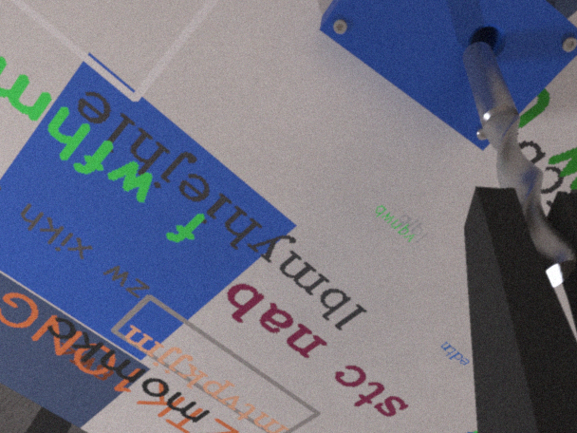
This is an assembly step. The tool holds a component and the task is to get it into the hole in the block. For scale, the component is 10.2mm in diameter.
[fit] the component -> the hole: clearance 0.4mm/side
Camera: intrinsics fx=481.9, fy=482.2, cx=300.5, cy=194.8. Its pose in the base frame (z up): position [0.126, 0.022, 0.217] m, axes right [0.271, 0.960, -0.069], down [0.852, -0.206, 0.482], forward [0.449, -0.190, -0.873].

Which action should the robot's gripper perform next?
Tilt the component's tail end 3° to the right and 11° toward the top of the picture, pivoting on its leading end. Shift the component 0.0042 m to the right and 0.0033 m toward the top of the picture. Then push it straight in.

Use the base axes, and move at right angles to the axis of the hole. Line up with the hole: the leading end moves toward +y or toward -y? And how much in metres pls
+y, 0.0049 m

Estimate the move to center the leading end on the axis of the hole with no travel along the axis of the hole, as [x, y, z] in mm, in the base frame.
[-2.0, 4.9, 0.0]

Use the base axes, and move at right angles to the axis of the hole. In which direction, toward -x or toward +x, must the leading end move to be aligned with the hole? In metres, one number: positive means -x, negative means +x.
+0.0020

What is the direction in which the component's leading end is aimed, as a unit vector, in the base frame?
[-0.17, 0.11, -0.98]

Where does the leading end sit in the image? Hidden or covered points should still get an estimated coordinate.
[477, 54]

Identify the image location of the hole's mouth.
[487, 42]

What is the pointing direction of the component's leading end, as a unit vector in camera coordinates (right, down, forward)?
[0.13, -0.64, 0.76]

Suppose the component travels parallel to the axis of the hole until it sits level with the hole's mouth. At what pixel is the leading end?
[474, 51]

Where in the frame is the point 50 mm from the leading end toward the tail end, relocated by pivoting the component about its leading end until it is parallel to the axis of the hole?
[523, 96]
